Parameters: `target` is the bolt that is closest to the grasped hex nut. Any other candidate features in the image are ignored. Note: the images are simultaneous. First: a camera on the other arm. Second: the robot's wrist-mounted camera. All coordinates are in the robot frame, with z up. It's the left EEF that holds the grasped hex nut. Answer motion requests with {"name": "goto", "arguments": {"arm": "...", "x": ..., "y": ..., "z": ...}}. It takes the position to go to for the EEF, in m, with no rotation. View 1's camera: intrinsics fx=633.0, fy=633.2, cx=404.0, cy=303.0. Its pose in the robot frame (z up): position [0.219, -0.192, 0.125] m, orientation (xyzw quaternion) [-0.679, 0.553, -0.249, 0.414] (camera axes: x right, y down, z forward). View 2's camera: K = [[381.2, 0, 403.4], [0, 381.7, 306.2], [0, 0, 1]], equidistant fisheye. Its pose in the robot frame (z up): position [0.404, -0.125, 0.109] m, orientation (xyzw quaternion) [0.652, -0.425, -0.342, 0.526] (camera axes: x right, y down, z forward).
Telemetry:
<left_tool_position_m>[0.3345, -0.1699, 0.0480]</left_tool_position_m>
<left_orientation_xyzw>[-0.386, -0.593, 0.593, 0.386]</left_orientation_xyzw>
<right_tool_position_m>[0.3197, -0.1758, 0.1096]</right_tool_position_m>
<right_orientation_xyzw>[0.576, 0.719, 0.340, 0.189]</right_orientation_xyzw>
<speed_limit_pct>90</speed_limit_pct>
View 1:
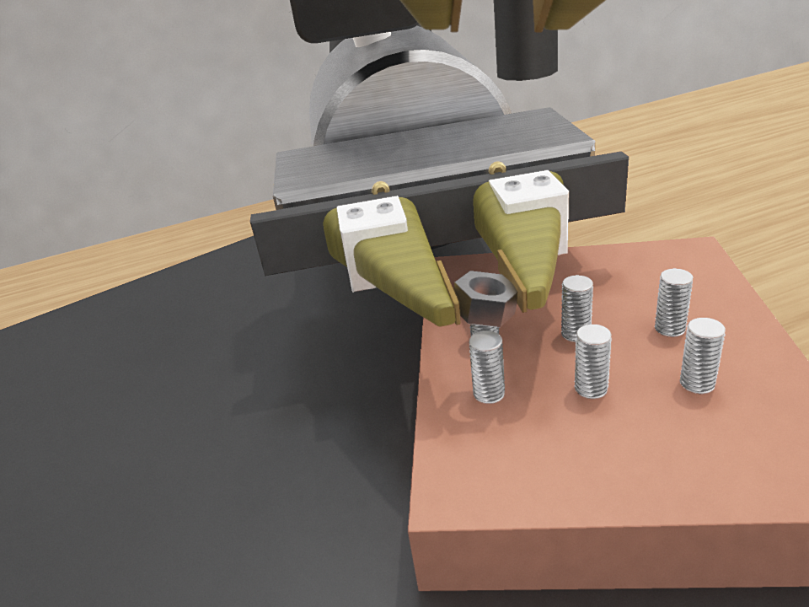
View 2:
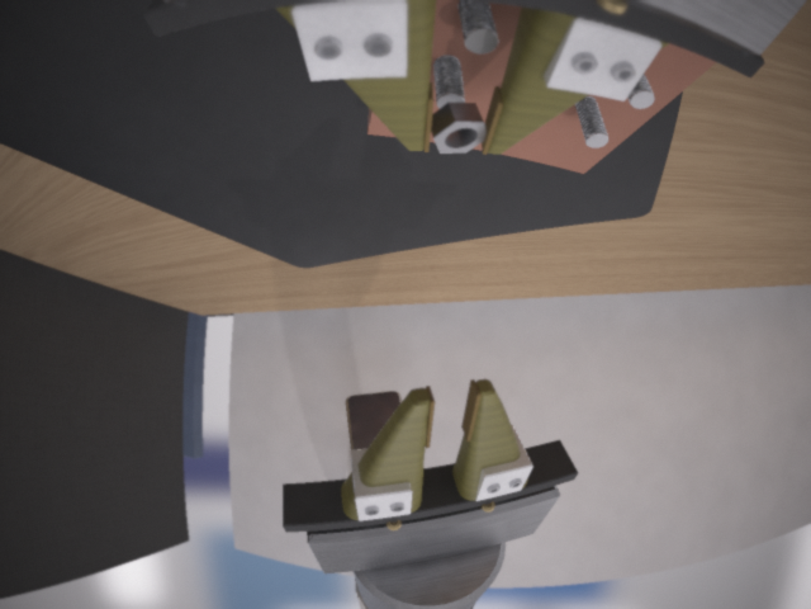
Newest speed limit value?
90%
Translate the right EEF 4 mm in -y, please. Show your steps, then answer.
Now at [0.3197, -0.1758, 0.1096]
Move by [0.0000, -0.0040, 0.0000]
x: 0.3197 + 0.0000 = 0.3197
y: -0.1758 - 0.0040 = -0.1798
z: 0.1096 + 0.0000 = 0.1096
=> {"name": "goto", "arguments": {"arm": "right", "x": 0.3197, "y": -0.1798, "z": 0.1096}}
